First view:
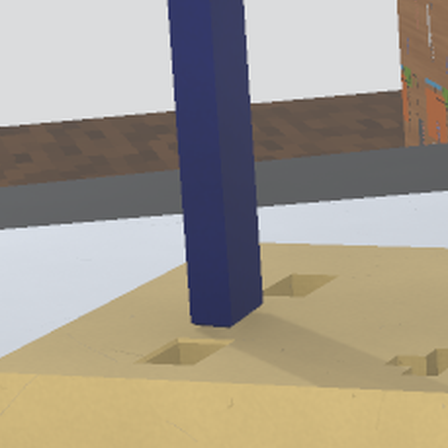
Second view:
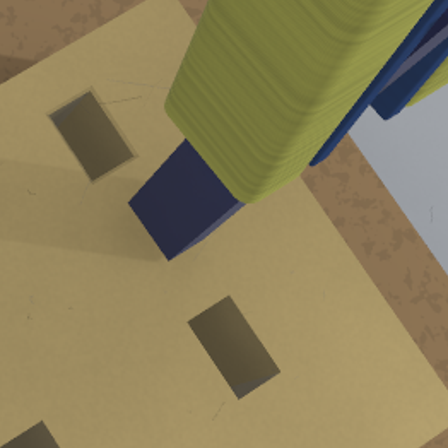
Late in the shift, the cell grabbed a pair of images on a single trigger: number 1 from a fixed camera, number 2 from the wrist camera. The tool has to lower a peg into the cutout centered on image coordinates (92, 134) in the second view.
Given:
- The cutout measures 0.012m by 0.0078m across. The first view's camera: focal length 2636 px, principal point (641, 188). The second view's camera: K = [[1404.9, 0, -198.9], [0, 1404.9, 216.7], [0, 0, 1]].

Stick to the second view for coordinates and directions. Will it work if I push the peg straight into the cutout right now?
No. Swing the peg's rear end 3.5 degrees right, pivoting on its leading end. Move the peg 0.0101 m left and 0.0135 m toward the top of the picture. Then guide it straight in.
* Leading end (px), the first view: (227, 316)
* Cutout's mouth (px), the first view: (184, 351)
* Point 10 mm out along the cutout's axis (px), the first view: (179, 279)
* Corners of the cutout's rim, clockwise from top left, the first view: (138, 362), (178, 338), (230, 341), (191, 364)
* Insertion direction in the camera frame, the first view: [0.04, 0.98, 0.20]
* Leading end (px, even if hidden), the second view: (164, 222)
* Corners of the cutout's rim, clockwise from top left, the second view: (49, 114), (91, 89), (135, 155), (93, 180)
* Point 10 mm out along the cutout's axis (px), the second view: (111, 114)
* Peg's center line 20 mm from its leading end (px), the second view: (203, 184)
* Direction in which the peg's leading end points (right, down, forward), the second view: [-0.02, 0.26, 0.97]
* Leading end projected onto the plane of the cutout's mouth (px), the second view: (162, 223)
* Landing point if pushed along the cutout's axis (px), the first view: (228, 319)

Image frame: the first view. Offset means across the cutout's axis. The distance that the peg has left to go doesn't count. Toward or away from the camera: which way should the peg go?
Toward the camera

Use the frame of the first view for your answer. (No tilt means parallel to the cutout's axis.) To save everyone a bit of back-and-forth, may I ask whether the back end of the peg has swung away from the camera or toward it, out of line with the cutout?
Toward
